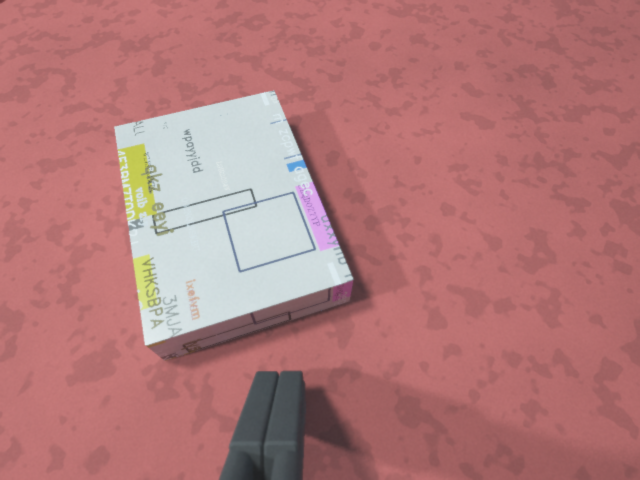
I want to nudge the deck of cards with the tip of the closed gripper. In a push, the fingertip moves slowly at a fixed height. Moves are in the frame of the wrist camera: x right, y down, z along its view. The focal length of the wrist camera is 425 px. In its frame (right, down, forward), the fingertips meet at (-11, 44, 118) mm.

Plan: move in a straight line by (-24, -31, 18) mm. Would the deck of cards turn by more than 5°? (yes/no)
yes
